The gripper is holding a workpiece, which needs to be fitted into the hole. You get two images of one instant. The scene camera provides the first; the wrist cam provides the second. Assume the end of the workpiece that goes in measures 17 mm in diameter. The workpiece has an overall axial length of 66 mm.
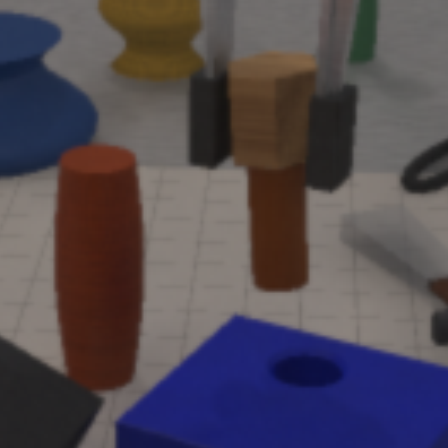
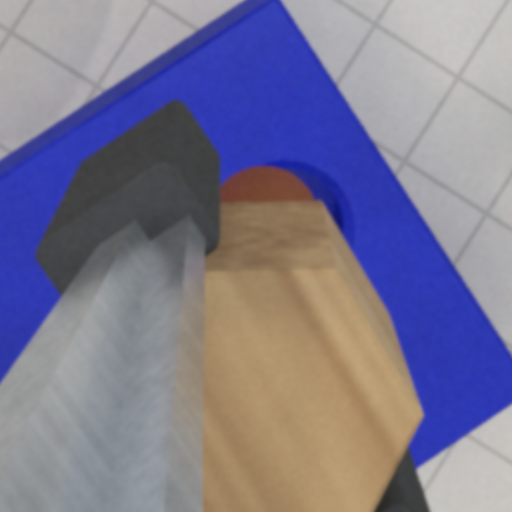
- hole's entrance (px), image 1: (307, 366)
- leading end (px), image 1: (280, 281)
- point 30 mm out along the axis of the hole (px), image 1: (313, 278)
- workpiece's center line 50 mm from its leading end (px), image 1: (274, 119)
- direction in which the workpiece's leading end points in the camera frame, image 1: [0.11, 0.86, 0.50]
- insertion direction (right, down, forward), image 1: [0.03, 0.84, 0.55]
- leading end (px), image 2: (263, 223)
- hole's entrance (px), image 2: (284, 231)
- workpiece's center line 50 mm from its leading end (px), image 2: (258, 349)
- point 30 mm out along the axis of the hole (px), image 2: (297, 302)
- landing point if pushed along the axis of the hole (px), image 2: (256, 174)
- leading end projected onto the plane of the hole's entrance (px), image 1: (276, 356)

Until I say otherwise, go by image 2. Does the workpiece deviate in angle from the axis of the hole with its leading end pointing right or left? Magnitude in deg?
right, 2°

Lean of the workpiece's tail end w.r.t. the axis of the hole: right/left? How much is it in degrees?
left, 2°

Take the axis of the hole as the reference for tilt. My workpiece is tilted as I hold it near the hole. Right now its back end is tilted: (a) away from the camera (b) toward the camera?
b

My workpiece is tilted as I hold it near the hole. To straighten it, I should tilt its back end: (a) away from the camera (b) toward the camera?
a

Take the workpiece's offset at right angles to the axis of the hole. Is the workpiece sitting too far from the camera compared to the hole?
No

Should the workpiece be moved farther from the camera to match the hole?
Yes
